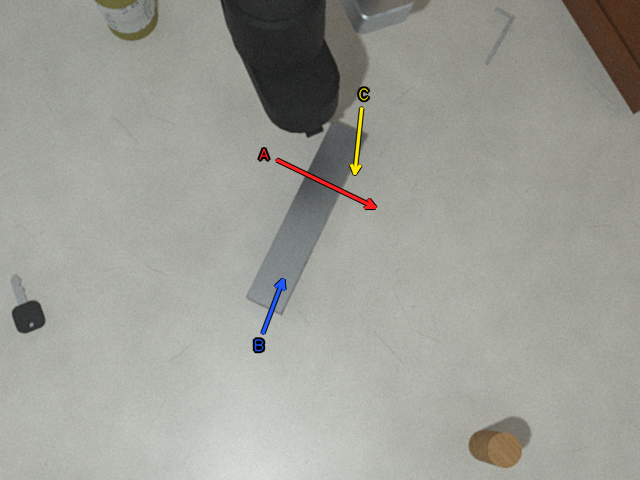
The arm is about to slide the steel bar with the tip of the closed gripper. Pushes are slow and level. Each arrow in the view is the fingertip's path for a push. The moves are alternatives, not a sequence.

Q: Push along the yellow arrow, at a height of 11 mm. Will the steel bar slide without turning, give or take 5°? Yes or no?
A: No

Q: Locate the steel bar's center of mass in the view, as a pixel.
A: [307, 217]

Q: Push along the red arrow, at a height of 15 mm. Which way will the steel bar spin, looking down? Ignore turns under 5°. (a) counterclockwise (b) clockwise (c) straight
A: b
